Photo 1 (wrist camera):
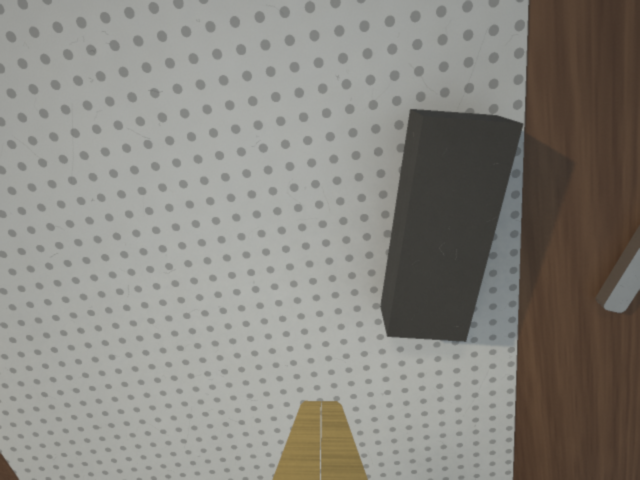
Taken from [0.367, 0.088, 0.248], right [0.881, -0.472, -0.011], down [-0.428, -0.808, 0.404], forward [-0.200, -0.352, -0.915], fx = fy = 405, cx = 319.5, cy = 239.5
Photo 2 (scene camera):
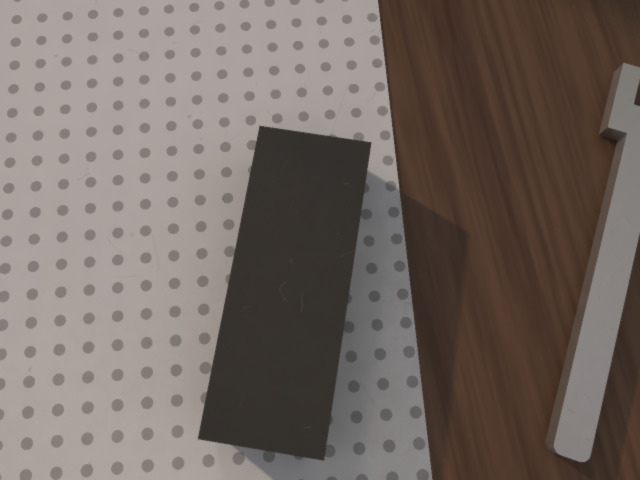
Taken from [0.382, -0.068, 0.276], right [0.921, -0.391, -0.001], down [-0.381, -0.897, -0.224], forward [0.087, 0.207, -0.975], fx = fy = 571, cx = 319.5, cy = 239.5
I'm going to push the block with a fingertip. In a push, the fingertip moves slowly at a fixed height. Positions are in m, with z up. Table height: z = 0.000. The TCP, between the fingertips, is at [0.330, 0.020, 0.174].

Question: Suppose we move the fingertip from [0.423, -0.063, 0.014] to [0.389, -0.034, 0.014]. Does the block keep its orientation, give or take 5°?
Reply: Yes
